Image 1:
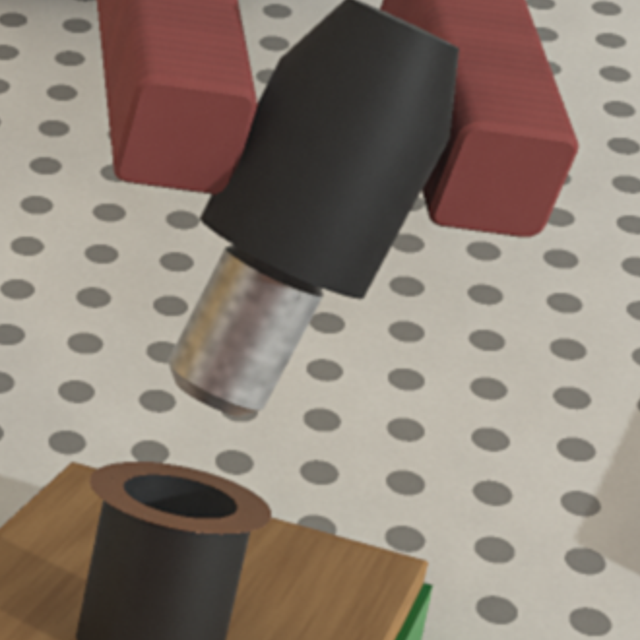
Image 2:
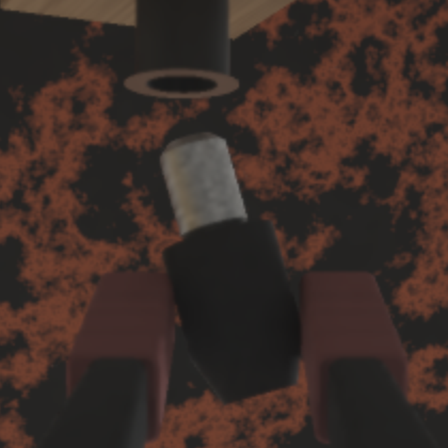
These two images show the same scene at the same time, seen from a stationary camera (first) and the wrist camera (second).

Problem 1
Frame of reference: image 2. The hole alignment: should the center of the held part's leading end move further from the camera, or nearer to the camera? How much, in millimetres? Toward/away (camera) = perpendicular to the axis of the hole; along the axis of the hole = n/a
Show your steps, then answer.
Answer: Image 2: tip at (189, 140), hole at (181, 84)
Image 1: tip at (208, 398), hole at (180, 496)
Let g be the gap along the axis, d the offset away from image 2's camera, and s the offset to the right in image 2
s ≈ 1.1 mm
In image 2 it looks 7.7 mm out along the axis: 0.97 g + 0.25 d = 7.7
In image 1 it looks 9.0 mm out along the axis: 0.94 g - 0.33 d + 0.06 s = 9.0
Solving: g = 8.6 mm, d = -2.6 mm
=> further, 2.6 mm

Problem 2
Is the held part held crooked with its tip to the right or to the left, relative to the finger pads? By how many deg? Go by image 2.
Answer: left, 16°

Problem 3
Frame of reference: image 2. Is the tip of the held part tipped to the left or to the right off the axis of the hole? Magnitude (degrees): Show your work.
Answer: Tip at (189, 140)
30 mm back along its center line: (248, 350)
If it were straight, that would be at (188, 359)
The difference has a component of 59.6 px to the right
At about 7.4 px/mm, that's 59.6 / 7.4 = 8.1 mm
Its tail end leans asin(8.1 / 30) = 16° that way, so its tip points to the left
=> left, 16°

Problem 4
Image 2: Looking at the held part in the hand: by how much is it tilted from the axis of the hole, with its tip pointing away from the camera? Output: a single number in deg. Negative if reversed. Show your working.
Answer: If it were straight, the held part would be seen about 79° from end-on
It's seen about 77° from end-on
Its tail end leans 79 - 77 = 2° nearer to the camera, so its tip points further from the camera
=> 2
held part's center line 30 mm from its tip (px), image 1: (369, 88)
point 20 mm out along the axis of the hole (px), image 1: (226, 281)
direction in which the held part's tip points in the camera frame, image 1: [-0.40, 0.87, 0.28]
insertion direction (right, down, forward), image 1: [-0.14, 0.93, 0.34]
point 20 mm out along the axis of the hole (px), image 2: (181, 225)
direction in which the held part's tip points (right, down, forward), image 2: [-0.27, -0.95, 0.13]
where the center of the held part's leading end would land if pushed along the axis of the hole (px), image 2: (190, 79)
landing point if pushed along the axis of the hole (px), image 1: (189, 487)

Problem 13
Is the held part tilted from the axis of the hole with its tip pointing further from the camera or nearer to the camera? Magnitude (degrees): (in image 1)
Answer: nearer, 5°

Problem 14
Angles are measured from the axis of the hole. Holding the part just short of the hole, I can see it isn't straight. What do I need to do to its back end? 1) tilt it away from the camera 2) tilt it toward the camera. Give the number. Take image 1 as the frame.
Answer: 2

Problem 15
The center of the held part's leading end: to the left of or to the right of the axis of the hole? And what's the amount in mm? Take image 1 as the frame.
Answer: right, 0.6 mm

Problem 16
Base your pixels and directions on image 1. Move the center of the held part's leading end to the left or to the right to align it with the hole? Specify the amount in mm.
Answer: left, 0.6 mm
